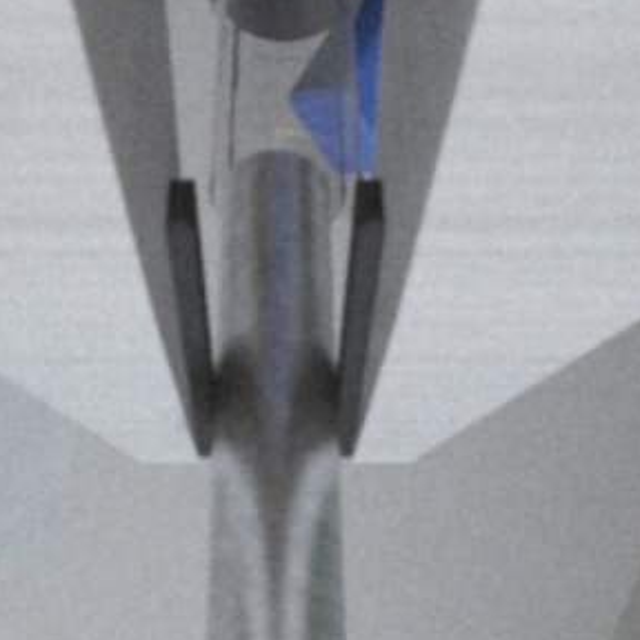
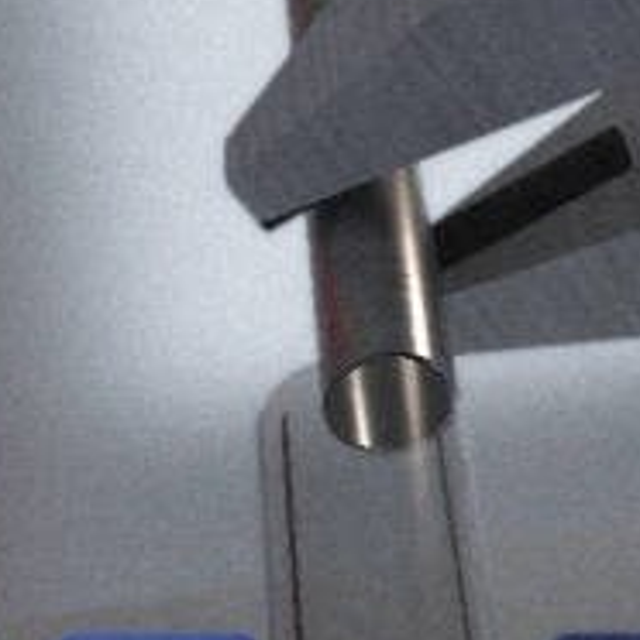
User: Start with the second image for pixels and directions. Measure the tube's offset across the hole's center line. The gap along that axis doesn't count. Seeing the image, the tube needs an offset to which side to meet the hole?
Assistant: The left

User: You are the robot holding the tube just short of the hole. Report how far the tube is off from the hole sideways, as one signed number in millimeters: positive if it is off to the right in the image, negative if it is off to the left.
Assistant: +3 mm
